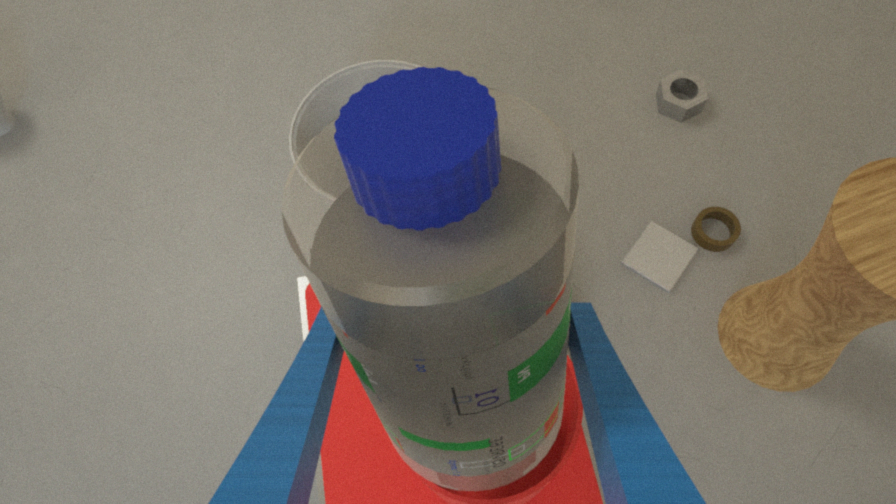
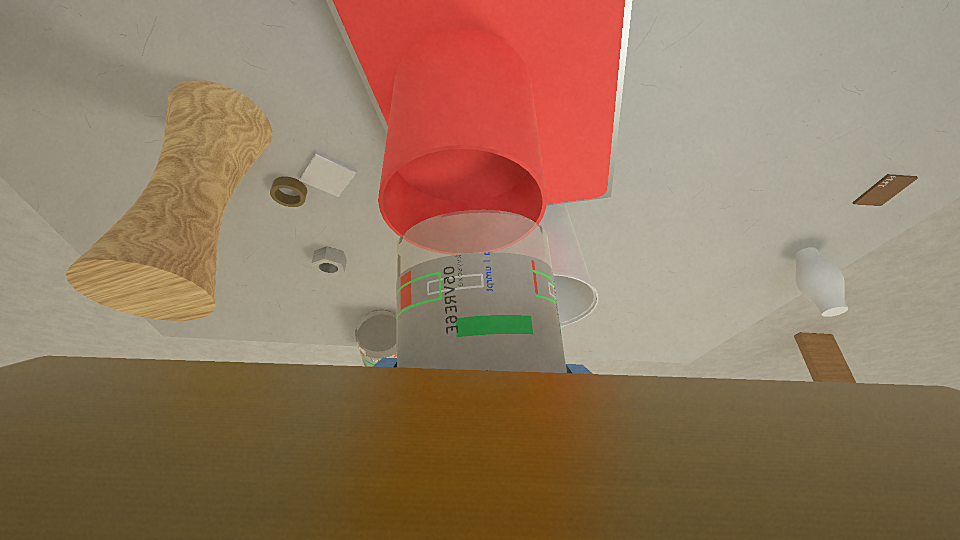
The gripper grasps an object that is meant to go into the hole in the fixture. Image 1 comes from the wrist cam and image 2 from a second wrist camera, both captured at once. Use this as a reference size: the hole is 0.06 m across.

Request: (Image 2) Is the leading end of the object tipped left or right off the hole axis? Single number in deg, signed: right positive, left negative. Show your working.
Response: Leading end at (471, 241)
30 mm back along its center line: (478, 326)
If it were straight, that would be at (472, 320)
The difference has a component of 5.7 px right
At about 3.14 px/mm, that's 5.7 / 3.14 = 1.8 mm
Its back end leans asin(1.8 / 30) = 3° that way, so its leading end points left
Answer: -3
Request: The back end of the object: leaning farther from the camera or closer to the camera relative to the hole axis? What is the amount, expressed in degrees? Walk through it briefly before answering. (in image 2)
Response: If it were straight, the object would be seen about 54° from end-on
It's seen about 67° from end-on
Its back end leans 67 - 54 = 13° farther from the camera, so its leading end points closer to the camera
Answer: 13° farther
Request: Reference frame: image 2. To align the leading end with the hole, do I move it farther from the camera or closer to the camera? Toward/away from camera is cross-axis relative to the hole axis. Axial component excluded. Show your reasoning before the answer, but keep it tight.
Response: Leading end at (471, 241), hole at (463, 208)
Gap along the axis ≈ 18.5 mm
Pushed straight in, it lands at (471, 201)
Its miss has a component of 7.6 px closer to the camera
Scale that way ≈ 1.74 px/mm
Offset = 7.6 / 1.74 = 4.4 mm
Answer: Farther
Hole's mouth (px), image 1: (484, 400)
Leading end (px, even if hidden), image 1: (473, 402)
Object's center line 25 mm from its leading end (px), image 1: (465, 363)
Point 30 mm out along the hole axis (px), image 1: (483, 378)
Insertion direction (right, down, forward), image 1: [0.06, 0.42, 0.91]
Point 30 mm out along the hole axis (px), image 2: (462, 276)
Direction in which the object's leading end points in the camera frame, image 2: [-0.07, -0.93, 0.35]
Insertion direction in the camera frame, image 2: [-0.02, -0.84, 0.54]
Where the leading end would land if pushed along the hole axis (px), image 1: (474, 413)
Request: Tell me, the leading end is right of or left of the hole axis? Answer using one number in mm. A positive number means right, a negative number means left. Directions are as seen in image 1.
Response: -3.2
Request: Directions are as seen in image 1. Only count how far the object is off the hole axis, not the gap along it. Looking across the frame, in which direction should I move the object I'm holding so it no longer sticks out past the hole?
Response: To the right.
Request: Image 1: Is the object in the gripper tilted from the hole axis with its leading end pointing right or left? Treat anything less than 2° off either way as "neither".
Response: Right
